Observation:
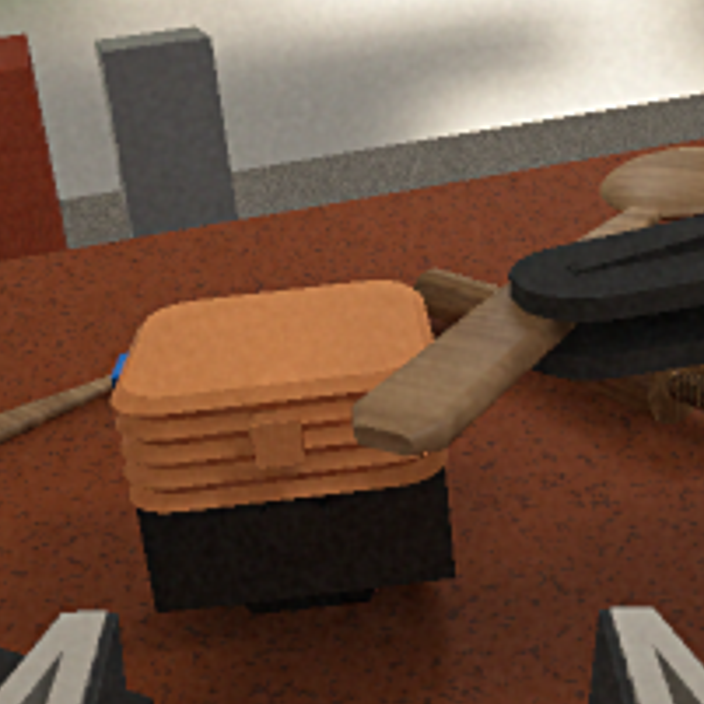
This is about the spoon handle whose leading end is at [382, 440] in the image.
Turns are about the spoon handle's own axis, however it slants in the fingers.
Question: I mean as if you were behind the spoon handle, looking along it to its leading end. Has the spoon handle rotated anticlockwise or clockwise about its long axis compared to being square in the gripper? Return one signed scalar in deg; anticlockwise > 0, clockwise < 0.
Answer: +4
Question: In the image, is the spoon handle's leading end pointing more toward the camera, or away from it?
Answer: Toward
